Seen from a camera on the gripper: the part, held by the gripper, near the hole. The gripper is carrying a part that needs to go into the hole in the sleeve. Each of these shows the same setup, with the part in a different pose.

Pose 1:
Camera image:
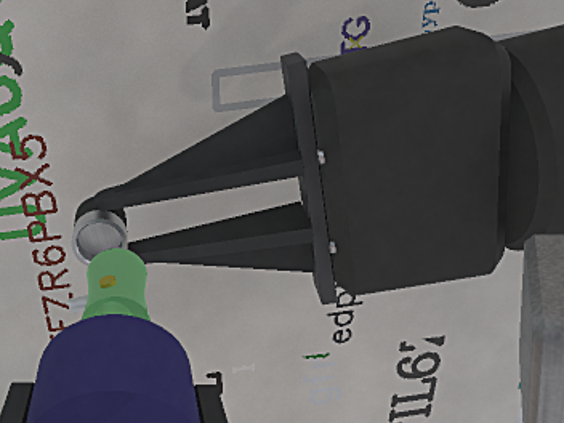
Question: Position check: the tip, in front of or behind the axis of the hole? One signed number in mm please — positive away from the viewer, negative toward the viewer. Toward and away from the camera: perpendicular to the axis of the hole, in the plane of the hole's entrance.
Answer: 0
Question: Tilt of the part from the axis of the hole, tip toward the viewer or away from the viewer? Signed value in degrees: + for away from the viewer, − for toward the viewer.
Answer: 0
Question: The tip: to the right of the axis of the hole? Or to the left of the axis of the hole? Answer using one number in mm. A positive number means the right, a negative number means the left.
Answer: 6
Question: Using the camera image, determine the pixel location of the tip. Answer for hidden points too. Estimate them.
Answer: (117, 265)
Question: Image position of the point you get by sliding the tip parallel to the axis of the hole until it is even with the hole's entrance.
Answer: (116, 244)

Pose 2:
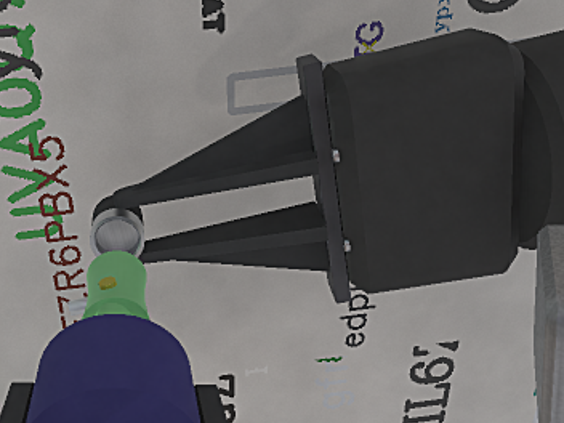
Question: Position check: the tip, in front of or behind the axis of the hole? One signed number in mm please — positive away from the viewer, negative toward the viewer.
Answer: 1
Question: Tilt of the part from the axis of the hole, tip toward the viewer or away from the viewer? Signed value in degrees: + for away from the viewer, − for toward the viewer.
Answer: 0
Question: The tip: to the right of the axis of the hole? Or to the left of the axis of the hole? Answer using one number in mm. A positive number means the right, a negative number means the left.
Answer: 0
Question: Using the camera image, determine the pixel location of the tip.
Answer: (116, 267)
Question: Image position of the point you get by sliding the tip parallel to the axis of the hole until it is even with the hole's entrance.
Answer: (117, 243)

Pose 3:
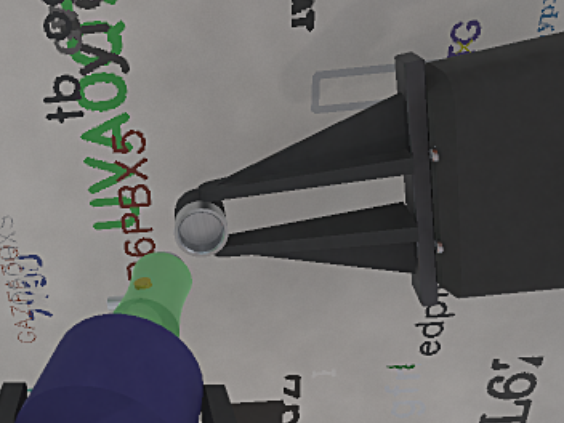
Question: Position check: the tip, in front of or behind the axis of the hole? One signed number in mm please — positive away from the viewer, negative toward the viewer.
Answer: 1
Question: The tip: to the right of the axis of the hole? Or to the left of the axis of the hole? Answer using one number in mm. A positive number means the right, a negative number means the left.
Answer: -13
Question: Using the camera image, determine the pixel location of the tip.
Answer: (165, 269)
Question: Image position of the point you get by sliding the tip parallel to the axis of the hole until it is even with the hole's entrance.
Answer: (167, 235)
